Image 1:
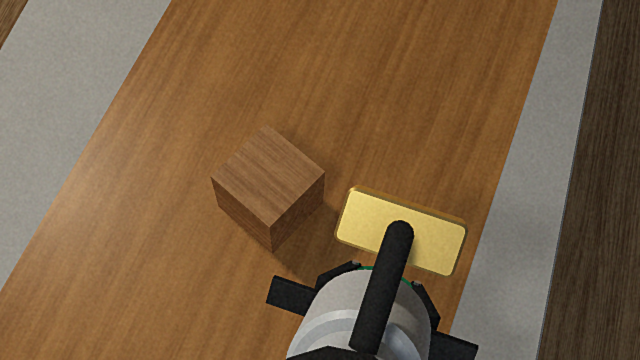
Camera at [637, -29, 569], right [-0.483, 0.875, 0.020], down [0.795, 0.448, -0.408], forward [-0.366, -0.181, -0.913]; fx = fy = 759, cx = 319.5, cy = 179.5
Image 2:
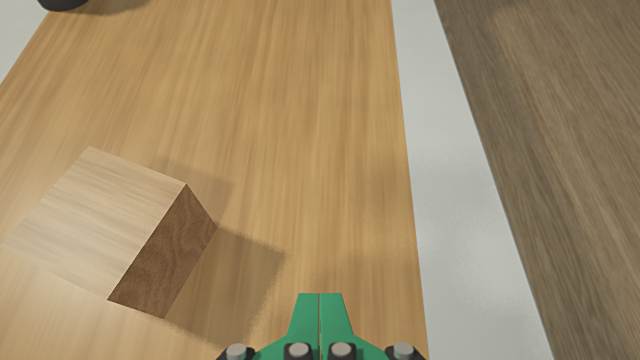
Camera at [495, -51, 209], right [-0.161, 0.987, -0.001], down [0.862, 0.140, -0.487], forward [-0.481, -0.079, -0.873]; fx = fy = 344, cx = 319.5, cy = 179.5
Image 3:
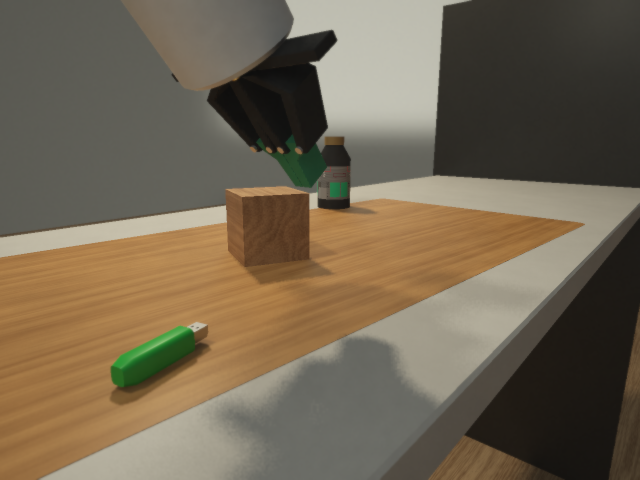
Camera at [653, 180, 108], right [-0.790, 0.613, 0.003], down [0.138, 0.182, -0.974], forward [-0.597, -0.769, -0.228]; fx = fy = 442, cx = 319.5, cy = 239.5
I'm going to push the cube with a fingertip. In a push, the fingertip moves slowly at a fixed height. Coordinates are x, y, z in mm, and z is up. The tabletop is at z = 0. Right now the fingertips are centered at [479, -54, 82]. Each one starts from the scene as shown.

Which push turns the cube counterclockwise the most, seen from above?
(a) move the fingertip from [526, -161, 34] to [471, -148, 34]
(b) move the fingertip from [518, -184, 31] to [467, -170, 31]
(a)

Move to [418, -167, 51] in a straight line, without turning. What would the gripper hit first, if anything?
The cube

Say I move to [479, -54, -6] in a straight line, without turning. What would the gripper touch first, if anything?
The table

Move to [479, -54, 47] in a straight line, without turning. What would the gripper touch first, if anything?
Nothing

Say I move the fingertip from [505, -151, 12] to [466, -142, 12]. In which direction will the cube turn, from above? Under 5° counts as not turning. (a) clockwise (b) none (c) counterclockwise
c

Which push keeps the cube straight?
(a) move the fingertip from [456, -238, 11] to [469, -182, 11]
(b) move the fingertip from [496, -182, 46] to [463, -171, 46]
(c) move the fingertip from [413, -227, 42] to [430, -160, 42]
(b)

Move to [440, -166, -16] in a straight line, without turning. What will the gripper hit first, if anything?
The cube
